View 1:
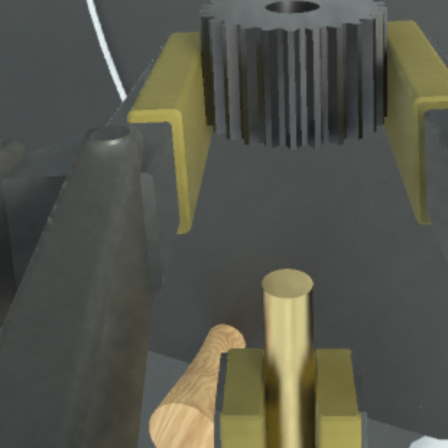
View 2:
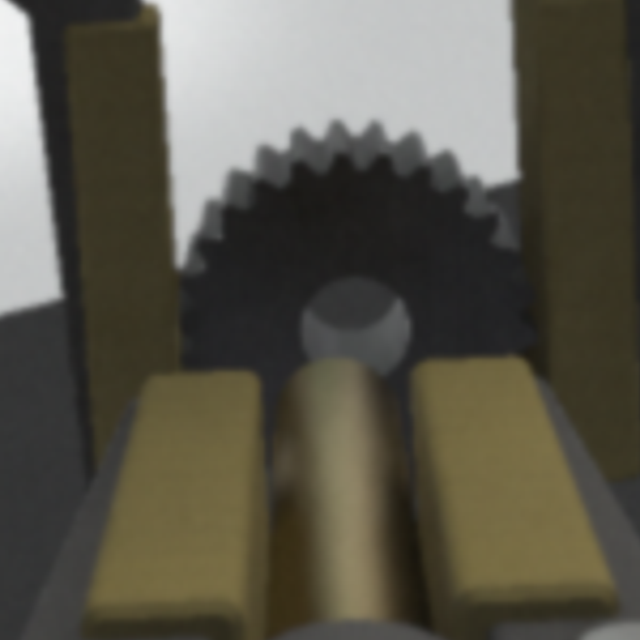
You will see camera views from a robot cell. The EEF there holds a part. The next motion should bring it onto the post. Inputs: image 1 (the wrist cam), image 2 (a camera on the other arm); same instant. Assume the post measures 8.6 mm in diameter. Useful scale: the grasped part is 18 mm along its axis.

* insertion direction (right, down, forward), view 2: [-0.04, 0.15, -0.99]
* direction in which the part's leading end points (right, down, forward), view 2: [-0.04, 0.15, -0.99]
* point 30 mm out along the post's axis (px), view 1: (283, 115)
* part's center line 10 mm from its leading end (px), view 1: (293, 53)
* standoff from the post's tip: 30.0 mm
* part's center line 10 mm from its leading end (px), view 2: (352, 302)
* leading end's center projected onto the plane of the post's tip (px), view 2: (365, 435)
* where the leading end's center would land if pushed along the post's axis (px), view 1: (298, 278)
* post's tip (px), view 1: (287, 283)
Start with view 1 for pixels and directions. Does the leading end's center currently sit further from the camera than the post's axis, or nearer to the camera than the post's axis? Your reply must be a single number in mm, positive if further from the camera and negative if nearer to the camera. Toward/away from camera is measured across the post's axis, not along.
1.3
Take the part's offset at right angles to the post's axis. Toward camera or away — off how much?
1.3 mm away from the camera.
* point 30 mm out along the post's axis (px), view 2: (331, 316)
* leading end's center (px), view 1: (294, 112)
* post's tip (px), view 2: (337, 418)
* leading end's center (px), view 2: (355, 330)
